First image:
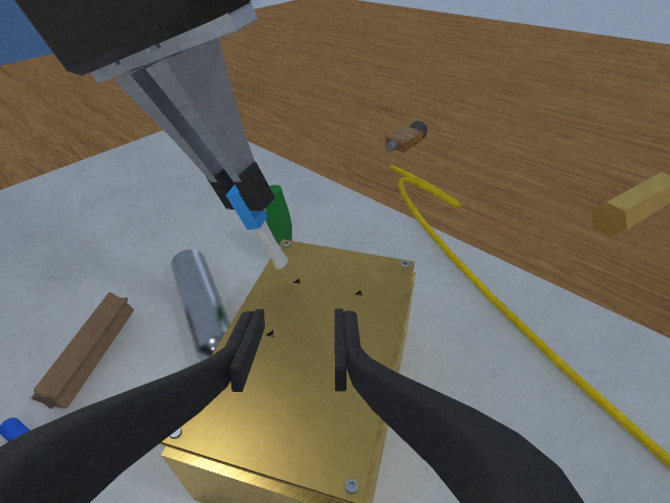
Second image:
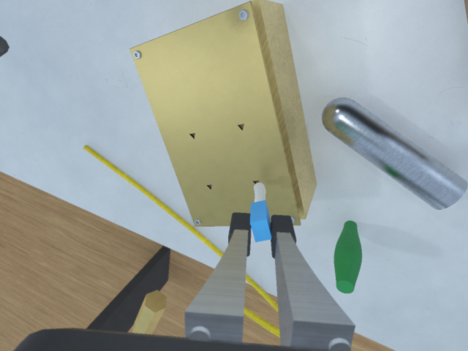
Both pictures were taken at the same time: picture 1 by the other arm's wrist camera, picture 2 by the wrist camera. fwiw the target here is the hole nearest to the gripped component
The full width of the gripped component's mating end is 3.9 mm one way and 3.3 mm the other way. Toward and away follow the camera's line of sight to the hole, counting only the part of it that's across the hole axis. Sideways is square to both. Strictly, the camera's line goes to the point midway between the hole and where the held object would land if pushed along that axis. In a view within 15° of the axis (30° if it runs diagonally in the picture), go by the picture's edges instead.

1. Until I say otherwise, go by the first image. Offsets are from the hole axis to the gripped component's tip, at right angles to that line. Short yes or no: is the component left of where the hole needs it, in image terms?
Yes

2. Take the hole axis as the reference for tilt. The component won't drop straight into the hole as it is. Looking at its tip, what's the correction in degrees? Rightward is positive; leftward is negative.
-18.5°

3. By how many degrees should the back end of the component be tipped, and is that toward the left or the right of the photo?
18.5°, toward the right.

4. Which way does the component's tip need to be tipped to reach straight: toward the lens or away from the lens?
Away from the lens, by 6.5°.

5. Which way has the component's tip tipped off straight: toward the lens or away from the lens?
Toward the lens, by 6.5°.

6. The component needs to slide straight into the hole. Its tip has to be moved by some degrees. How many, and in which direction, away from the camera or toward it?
6.5 degrees, away from the camera.
